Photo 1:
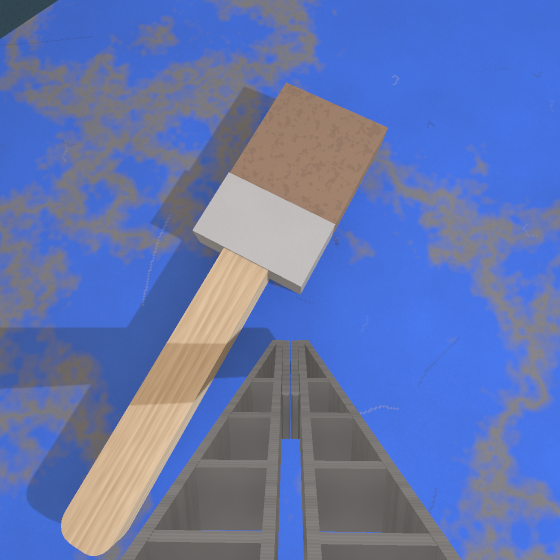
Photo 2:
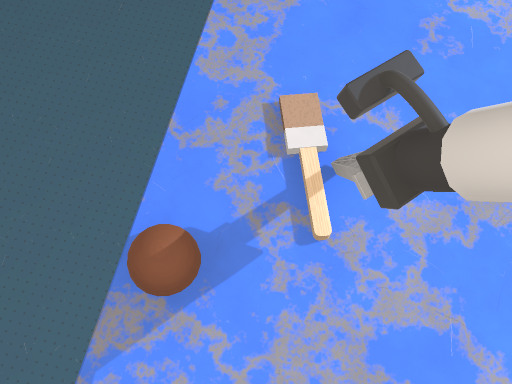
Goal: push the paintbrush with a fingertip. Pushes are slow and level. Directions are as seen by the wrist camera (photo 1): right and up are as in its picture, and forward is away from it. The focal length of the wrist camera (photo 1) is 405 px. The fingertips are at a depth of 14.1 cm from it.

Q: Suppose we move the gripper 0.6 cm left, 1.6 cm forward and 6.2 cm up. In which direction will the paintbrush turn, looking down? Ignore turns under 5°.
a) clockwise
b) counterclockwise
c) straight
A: b

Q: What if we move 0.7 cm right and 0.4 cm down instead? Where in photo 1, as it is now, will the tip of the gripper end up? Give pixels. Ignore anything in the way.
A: (310, 370)
